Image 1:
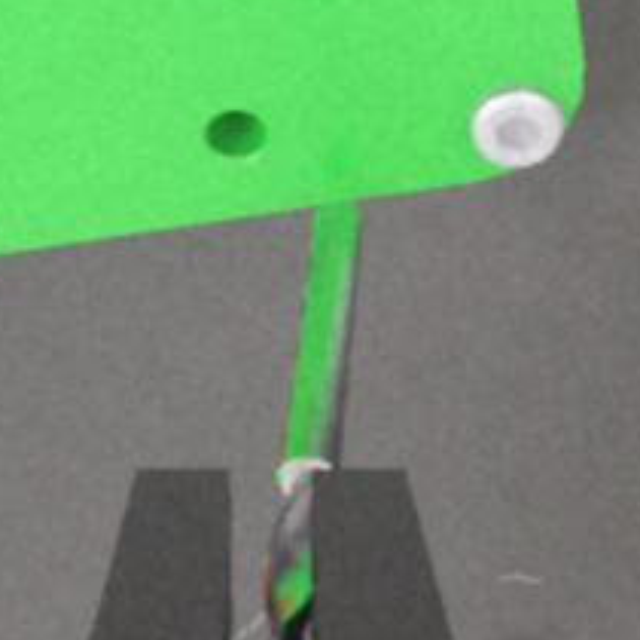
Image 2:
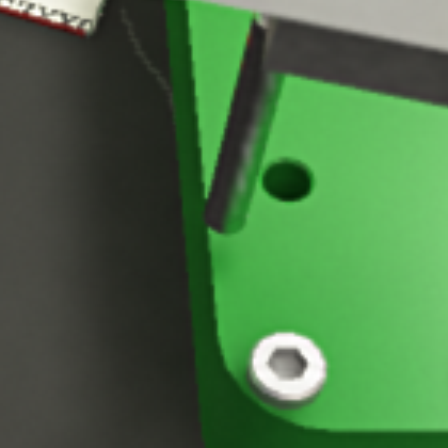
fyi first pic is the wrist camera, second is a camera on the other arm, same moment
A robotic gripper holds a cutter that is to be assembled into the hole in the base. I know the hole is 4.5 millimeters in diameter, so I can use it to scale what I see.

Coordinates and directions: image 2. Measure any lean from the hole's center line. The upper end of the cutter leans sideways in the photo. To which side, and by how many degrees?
Right, 3°
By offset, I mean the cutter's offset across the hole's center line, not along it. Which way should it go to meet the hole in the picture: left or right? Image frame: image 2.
Right
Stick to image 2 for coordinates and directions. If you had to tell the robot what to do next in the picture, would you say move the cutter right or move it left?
I'd say move it right.
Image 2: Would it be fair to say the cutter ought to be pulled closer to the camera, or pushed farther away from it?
pushed
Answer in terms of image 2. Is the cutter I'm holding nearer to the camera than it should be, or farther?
It's nearer than it should be.
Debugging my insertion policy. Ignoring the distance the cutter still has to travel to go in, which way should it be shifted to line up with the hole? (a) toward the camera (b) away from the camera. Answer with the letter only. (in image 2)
b
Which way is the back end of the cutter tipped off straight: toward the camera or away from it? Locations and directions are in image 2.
The back end is tipped away from the camera.
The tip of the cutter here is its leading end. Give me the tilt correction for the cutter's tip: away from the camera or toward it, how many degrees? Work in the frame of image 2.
Away from the camera, 6°
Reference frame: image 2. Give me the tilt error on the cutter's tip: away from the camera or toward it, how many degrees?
Toward the camera, 6°
